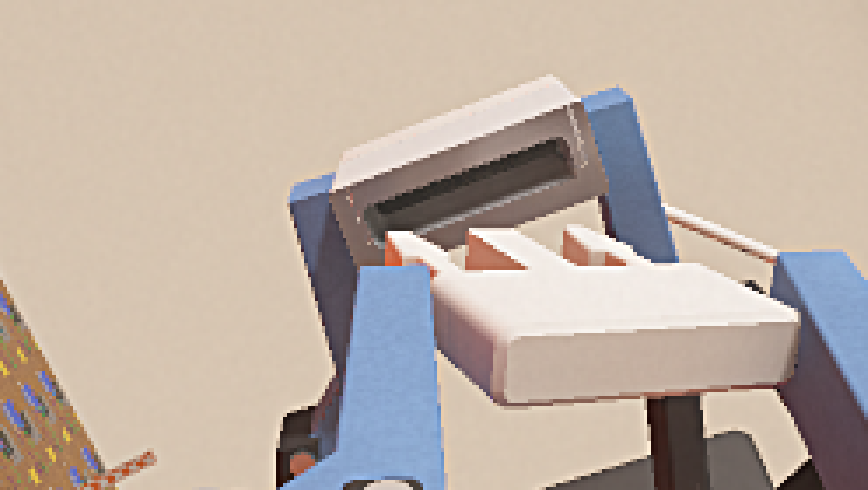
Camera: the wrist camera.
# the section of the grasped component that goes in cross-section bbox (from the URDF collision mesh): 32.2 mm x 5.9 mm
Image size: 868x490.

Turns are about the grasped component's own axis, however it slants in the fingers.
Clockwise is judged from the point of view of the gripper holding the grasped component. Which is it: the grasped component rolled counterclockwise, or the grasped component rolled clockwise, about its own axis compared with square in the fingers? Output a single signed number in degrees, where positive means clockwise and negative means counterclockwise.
+5
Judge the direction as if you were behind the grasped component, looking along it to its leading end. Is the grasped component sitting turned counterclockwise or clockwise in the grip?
clockwise
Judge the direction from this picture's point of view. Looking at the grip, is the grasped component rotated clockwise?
yes
